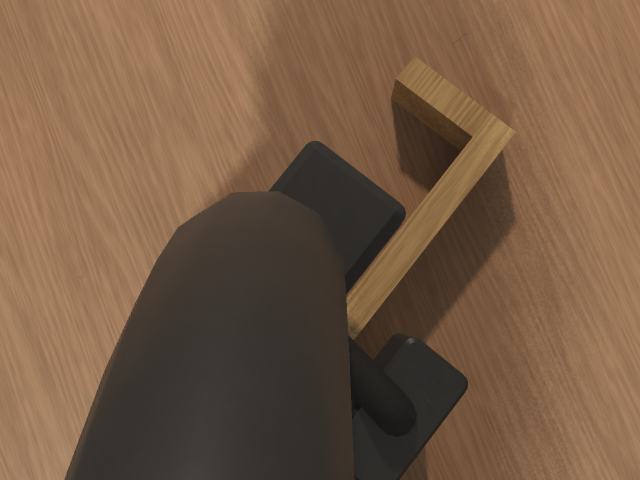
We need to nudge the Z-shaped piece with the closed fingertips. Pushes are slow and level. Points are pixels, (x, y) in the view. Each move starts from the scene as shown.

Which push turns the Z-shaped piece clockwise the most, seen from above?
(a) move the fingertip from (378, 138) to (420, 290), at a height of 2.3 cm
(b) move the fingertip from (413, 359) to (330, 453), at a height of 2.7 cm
(b)
